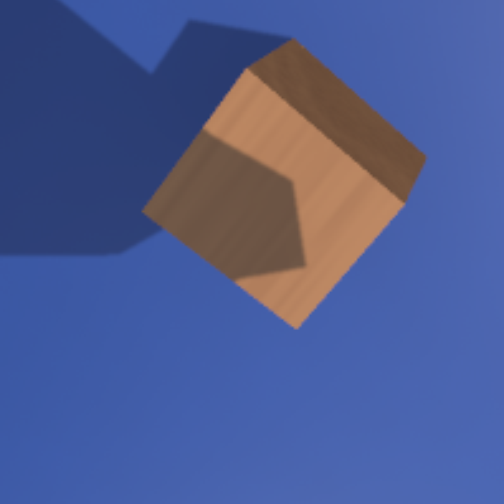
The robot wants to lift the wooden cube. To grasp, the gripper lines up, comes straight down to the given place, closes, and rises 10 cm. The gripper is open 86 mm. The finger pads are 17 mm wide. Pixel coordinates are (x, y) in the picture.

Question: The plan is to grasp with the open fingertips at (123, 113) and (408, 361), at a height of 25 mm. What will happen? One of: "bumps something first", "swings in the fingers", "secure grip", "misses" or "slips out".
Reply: secure grip
